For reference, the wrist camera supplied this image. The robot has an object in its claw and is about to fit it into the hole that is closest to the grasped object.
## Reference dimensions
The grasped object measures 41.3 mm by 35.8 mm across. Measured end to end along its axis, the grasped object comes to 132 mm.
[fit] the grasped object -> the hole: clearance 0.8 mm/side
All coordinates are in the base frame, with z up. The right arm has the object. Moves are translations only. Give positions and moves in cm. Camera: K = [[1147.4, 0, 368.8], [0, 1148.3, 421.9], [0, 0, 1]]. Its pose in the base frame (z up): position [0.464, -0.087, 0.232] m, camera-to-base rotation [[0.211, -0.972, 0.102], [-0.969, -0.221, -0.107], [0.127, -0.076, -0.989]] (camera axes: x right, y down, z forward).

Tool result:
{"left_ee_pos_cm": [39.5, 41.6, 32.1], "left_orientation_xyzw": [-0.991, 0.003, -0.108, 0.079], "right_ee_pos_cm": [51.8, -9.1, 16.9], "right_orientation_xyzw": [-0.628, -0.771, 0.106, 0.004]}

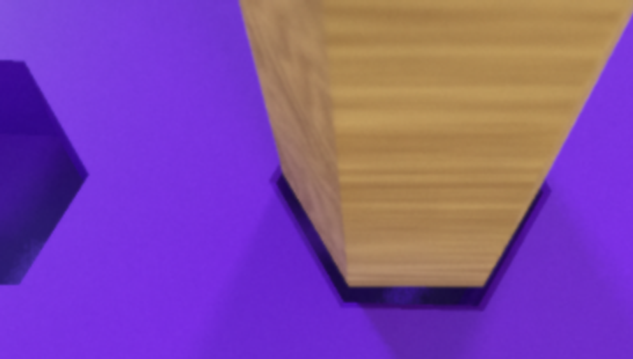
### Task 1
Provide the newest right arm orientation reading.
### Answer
[-0.628, -0.771, 0.106, 0.004]
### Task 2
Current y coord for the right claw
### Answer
-9.1 cm
